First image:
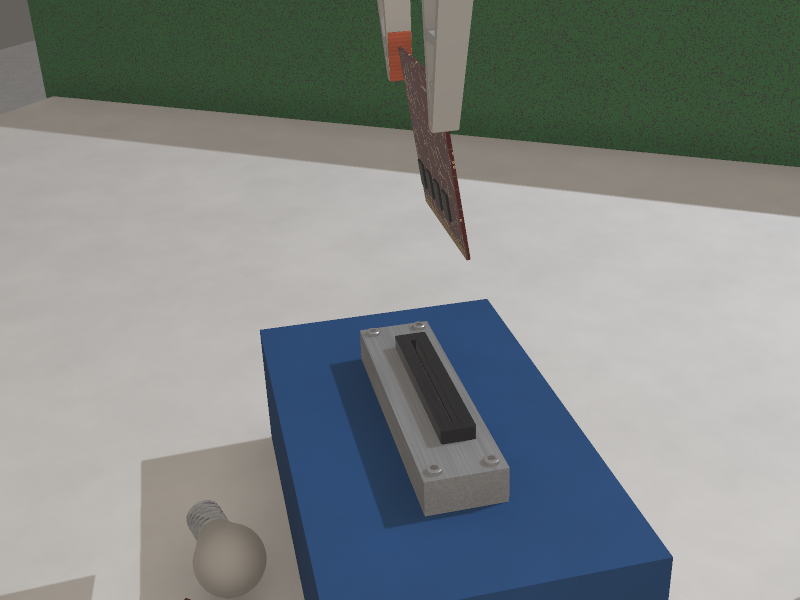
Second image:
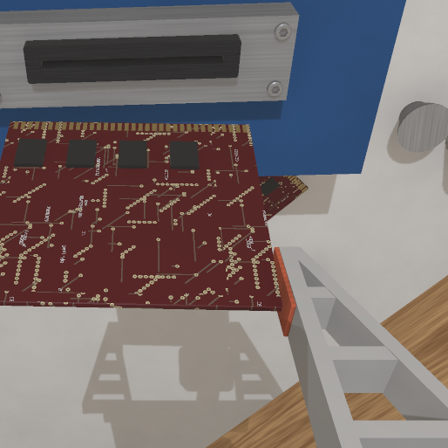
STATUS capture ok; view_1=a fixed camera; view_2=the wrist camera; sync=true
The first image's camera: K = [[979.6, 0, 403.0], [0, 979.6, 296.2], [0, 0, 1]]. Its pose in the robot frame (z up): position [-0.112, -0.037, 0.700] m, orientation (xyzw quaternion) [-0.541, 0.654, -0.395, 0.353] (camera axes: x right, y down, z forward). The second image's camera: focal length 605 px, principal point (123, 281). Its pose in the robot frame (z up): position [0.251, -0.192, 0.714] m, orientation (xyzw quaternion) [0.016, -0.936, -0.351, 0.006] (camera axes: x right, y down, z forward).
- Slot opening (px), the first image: (432, 377)
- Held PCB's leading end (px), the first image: (446, 228)
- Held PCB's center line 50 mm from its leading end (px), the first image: (425, 108)
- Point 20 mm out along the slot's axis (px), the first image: (431, 336)
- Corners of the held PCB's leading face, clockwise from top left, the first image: (426, 202), (430, 202), (469, 258), (465, 259)
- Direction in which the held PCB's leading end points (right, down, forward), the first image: [0.18, 0.88, 0.43]
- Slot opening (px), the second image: (132, 62)
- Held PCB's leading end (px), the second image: (129, 124)
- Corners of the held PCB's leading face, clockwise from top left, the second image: (15, 120), (244, 124), (243, 128), (15, 125)
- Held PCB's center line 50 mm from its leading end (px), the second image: (124, 248)
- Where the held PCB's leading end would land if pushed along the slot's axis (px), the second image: (128, 41)
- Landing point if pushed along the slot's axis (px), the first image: (448, 373)

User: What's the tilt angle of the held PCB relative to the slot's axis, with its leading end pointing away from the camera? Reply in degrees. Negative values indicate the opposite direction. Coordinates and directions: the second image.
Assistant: -8

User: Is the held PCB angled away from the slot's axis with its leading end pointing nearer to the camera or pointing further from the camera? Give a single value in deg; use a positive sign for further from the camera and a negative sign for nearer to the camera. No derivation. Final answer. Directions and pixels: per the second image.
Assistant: -8

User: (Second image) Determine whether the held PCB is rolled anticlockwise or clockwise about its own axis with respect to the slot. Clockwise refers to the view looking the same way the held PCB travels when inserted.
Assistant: Clockwise

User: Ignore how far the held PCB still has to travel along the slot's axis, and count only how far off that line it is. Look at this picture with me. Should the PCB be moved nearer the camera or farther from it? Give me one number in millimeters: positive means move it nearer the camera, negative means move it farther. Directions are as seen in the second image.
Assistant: -7.8 mm

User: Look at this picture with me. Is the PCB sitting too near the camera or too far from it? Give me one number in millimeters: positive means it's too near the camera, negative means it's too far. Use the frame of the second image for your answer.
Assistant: +7.8 mm

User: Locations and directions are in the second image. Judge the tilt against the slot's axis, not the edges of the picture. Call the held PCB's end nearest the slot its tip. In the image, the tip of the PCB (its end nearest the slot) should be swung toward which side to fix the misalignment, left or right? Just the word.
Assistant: left

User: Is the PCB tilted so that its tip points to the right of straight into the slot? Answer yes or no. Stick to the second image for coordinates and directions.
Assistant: yes
